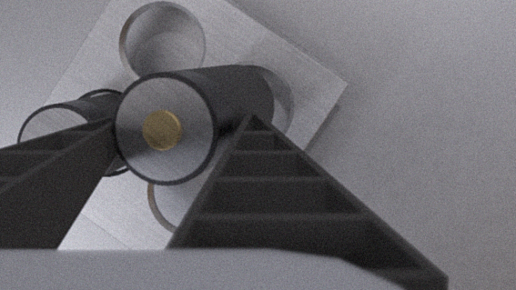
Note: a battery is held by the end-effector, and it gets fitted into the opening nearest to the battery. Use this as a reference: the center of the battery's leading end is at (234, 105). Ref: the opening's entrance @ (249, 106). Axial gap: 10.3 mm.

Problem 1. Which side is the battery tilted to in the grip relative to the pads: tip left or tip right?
Right
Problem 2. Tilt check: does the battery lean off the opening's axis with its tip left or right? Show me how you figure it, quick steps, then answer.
Tip at (234, 105)
50 mm back along its center line: (163, 129)
If it were straight, that would be at (183, 129)
The difference has a component of 20.7 px left
At about 4.33 px/mm, that's 20.7 / 4.33 = 4.8 mm
Its back end leans asin(4.8 / 50) = 6° that way, so its tip points right
So: Right
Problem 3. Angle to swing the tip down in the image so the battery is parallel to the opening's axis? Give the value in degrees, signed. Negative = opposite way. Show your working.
Tip at (234, 105)
50 mm back along its center line: (163, 129)
If it were straight, that would be at (183, 129)
The difference has a component of 0.7 px down in the image
At about 4.42 px/mm, that's 0.7 / 4.42 = 0.2 mm
Its back end leans asin(0.2 / 50) = 0° that way
So: 0
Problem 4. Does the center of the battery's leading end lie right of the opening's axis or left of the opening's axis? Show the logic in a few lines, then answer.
Tip at (234, 105), opening at (249, 106)
Gap along the axis ≈ 10.3 mm
Pushed straight in, it lands at (241, 102)
Its miss has a component of 7.4 px left
Scale that way ≈ 2.98 px/mm
Offset = 7.4 / 2.98 = 2.5 mm
So: Left
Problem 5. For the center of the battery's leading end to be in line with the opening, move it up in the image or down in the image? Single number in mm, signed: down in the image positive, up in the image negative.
1.3
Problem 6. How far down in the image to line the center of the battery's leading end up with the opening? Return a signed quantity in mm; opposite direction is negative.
1.3
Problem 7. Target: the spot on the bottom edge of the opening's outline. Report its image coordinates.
(249, 147)
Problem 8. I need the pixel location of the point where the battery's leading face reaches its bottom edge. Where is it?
(234, 146)
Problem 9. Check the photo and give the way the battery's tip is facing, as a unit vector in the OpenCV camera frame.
[0.18, -0.03, 0.98]
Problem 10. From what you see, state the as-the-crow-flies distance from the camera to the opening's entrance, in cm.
18.9 cm
